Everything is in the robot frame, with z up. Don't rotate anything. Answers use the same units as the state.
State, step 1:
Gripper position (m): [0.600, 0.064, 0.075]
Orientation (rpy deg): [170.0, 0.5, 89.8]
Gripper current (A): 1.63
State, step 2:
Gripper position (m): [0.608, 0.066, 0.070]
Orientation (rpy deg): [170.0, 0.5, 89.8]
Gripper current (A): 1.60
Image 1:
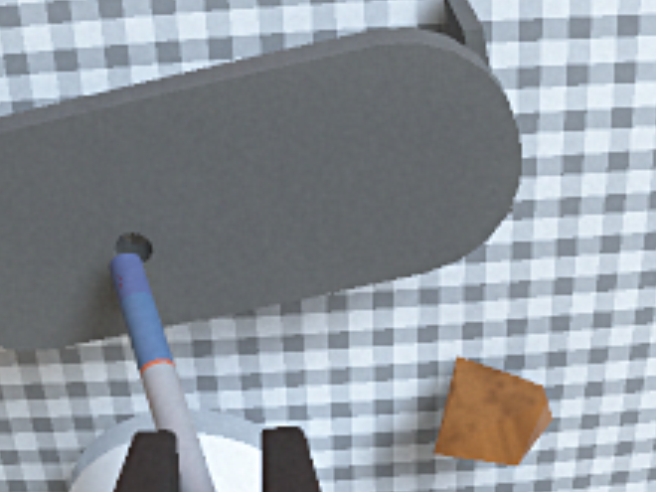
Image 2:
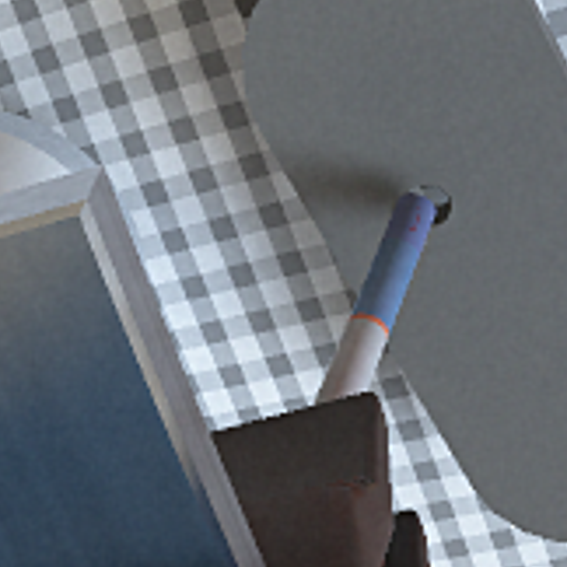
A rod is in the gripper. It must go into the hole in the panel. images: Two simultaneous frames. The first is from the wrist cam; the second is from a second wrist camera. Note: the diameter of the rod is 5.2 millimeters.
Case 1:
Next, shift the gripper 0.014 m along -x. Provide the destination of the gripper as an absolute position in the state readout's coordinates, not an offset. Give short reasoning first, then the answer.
Now at [0.608, 0.066, 0.070]
Move by [-0.014, 0.000, 0.000]
x: 0.608 - 0.014 = 0.594
y: 0.066 + 0.000 = 0.066
z: 0.070 + 0.000 = 0.070
Answer: [0.594, 0.066, 0.070]
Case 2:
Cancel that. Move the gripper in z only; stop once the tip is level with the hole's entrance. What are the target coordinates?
[0.608, 0.066, 0.067]
